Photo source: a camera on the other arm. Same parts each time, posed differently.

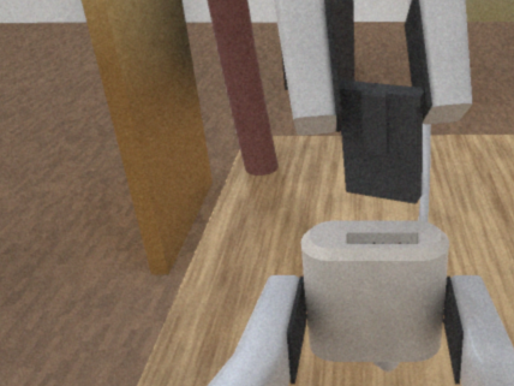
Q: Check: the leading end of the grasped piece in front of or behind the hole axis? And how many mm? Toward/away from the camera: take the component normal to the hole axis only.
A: 0.0 mm
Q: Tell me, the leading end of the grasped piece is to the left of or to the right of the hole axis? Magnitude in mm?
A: 0.1 mm right
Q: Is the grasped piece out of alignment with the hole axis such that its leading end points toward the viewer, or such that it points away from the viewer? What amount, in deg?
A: 1.7° away
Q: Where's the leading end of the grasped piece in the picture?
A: (383, 194)
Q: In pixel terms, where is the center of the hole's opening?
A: (382, 238)
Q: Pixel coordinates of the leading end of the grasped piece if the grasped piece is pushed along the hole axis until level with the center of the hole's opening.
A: (383, 238)
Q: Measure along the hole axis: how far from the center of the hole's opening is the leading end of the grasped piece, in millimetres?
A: 11.9 mm

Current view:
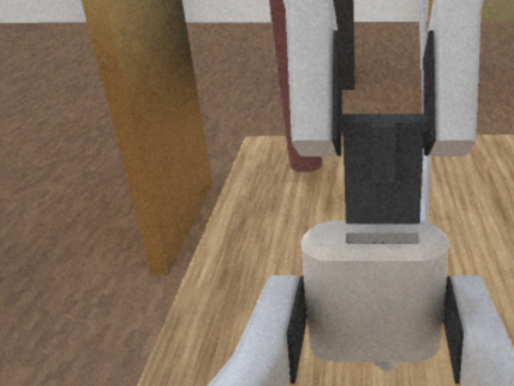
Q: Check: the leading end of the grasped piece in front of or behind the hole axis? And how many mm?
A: 0.0 mm
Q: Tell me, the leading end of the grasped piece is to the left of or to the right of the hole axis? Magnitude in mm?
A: 0.0 mm
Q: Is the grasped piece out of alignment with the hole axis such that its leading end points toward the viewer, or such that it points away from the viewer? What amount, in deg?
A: 0.0°
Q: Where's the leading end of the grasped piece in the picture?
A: (382, 219)
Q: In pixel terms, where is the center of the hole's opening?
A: (382, 238)
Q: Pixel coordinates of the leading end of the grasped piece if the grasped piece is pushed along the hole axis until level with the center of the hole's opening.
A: (382, 238)
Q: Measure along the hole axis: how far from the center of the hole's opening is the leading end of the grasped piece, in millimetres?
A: 5.1 mm

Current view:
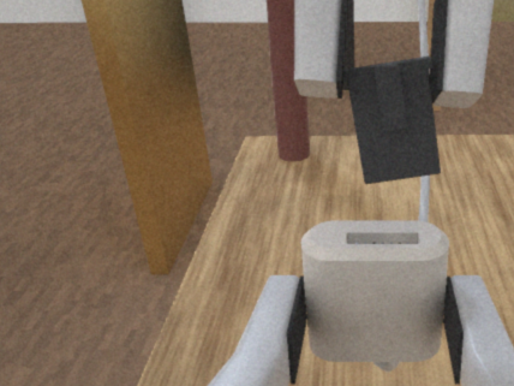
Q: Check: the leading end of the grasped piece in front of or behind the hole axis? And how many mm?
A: 1.3 mm behind
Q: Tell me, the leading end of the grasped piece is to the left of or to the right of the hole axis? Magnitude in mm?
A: 4.3 mm right
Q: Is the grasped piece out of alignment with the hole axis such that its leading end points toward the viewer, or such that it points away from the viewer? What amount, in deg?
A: 10.2° toward
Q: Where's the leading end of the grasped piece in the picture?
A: (402, 176)
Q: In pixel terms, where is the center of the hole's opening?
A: (382, 238)
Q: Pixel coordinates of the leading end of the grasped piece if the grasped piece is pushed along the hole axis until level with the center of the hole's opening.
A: (400, 235)
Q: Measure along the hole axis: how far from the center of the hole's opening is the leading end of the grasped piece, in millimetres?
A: 15.7 mm

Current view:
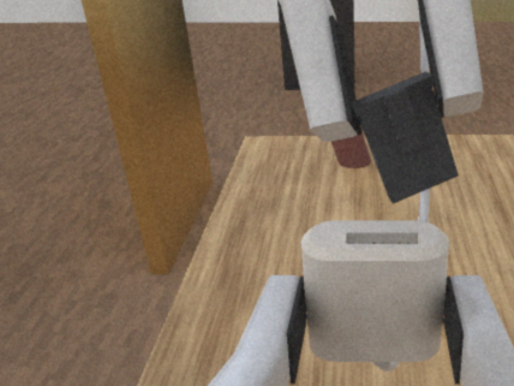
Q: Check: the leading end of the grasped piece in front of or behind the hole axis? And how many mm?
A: 6.5 mm behind
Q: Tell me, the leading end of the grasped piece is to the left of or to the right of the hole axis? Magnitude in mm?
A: 9.2 mm right
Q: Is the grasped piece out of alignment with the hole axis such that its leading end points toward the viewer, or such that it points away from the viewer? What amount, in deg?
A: 0.5° toward
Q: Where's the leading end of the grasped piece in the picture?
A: (423, 187)
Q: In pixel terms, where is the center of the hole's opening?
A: (382, 238)
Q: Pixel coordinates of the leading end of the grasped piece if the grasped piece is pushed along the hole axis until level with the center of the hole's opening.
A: (421, 224)
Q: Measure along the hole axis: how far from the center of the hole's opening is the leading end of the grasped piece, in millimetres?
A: 10.4 mm

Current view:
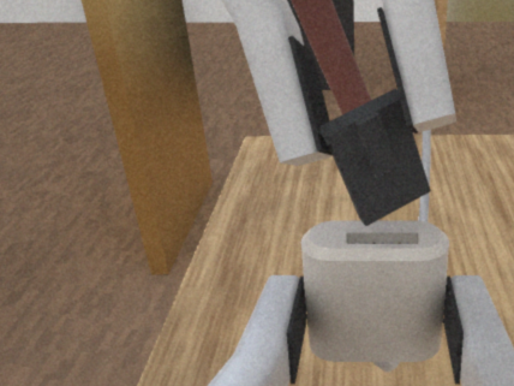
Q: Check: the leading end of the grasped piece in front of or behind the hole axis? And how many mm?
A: 0.4 mm in front
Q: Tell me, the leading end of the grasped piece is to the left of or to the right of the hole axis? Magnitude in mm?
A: 2.8 mm right
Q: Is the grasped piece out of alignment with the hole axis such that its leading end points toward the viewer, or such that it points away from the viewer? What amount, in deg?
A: 8.9° away
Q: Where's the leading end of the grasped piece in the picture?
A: (395, 204)
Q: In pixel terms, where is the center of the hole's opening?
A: (382, 238)
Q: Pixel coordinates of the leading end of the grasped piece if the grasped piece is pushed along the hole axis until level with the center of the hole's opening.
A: (394, 239)
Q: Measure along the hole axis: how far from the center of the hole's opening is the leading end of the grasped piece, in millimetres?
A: 9.3 mm

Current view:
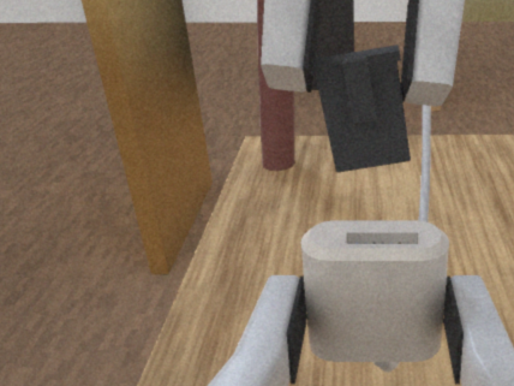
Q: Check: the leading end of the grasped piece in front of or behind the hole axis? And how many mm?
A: 4.3 mm behind
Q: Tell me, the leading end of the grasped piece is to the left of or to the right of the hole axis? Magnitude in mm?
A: 2.2 mm left
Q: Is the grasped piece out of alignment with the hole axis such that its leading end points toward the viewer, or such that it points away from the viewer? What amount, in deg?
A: 0.1° away
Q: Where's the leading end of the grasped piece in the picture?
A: (373, 163)
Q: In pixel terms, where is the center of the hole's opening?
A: (382, 238)
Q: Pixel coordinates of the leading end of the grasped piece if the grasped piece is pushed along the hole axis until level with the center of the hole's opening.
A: (373, 228)
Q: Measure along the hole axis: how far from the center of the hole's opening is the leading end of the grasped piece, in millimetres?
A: 17.4 mm

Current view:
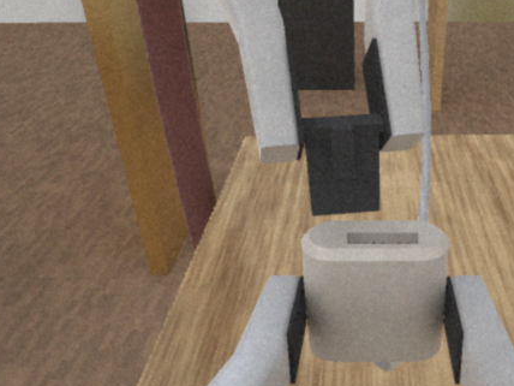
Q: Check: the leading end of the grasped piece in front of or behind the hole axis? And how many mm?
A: 11.2 mm behind
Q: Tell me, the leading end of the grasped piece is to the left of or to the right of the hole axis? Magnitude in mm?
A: 8.9 mm left
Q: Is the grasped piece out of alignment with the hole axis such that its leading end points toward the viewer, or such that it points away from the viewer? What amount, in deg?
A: 6.6° away
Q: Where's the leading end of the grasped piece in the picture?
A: (345, 209)
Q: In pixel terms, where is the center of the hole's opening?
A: (382, 238)
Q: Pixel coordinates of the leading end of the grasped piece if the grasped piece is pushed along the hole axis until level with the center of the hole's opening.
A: (345, 214)
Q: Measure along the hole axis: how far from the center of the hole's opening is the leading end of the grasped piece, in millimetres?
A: 1.5 mm

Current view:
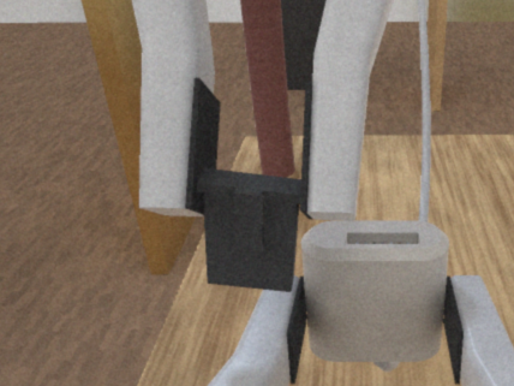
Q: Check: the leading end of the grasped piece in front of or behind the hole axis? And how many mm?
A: 14.9 mm in front
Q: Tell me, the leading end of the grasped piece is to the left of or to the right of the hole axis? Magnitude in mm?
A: 29.2 mm left
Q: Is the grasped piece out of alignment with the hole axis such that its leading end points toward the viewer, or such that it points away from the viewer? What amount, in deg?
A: 6.7° away
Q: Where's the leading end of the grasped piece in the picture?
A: (251, 281)
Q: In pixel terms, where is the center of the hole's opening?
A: (382, 238)
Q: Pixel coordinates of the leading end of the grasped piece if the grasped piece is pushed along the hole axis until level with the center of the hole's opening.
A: (252, 287)
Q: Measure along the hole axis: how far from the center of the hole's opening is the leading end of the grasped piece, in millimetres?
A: 1.5 mm
